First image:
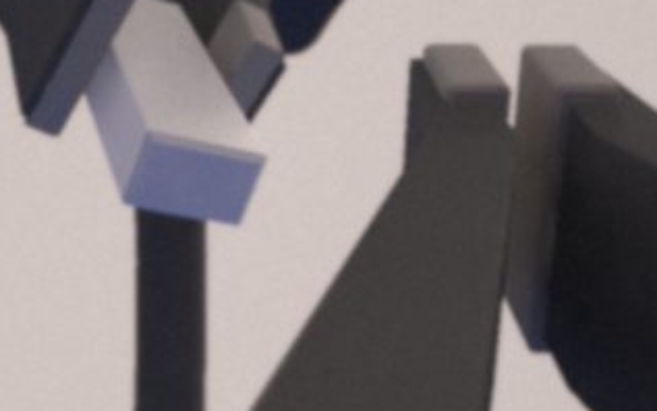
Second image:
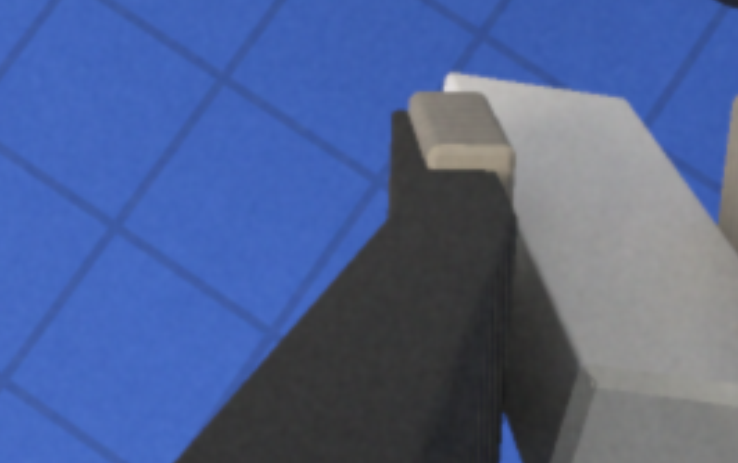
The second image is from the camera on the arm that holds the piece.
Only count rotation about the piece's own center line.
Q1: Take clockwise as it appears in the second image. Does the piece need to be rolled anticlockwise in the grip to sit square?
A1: yes
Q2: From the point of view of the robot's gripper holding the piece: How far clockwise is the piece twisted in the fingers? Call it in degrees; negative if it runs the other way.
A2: 10
